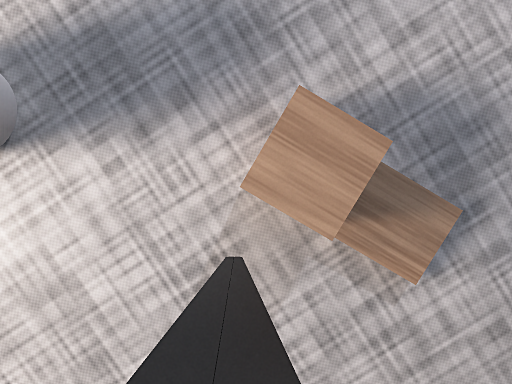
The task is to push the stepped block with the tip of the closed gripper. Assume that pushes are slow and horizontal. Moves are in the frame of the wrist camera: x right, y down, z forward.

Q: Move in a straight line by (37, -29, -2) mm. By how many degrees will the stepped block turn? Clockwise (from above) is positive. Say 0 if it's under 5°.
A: 0

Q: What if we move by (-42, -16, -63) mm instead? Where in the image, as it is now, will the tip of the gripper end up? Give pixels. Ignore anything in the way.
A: (55, 256)

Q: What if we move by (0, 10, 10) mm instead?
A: (235, 276)

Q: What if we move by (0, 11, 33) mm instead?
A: (238, 268)

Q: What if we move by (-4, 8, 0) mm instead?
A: (225, 277)

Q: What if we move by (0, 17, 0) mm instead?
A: (234, 298)

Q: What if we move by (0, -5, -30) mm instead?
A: (228, 266)

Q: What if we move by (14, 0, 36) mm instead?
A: (263, 247)
